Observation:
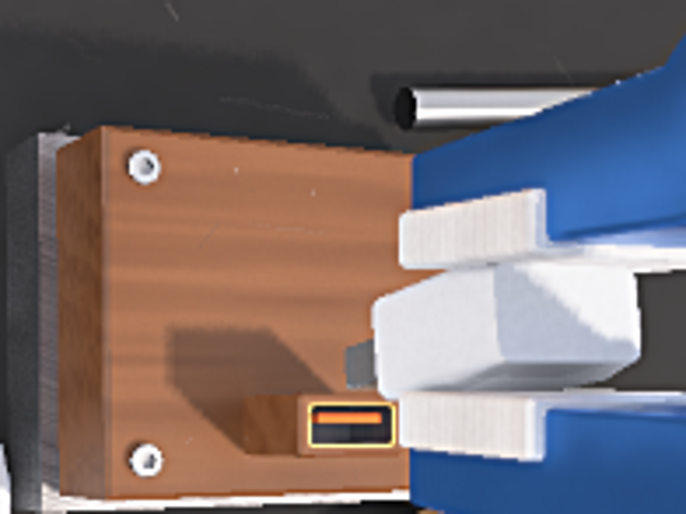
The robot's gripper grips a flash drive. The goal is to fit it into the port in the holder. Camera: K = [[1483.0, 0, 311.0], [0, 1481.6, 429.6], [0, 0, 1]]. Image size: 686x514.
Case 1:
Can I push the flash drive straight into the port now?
Not yet. Tilt the flash drive's back end 7° down in the image, pivoting on its tip. Shift the flash drive 6.6 mm down in the image and 15.2 mm away from the camera. Then slide it straight in.
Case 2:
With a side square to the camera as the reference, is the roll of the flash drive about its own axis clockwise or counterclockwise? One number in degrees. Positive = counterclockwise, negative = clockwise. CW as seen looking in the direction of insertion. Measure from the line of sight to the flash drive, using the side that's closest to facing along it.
-15
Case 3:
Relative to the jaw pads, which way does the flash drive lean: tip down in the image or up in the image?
down
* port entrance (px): (352, 425)
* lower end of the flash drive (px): (393, 368)
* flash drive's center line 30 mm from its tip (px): (556, 317)
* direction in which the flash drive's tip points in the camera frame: [-0.44, 0.12, 0.89]
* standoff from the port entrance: 36.6 mm
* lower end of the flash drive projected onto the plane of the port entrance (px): (248, 378)
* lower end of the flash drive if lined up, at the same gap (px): (511, 424)
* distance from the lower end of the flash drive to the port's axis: 16.5 mm
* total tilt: 7°
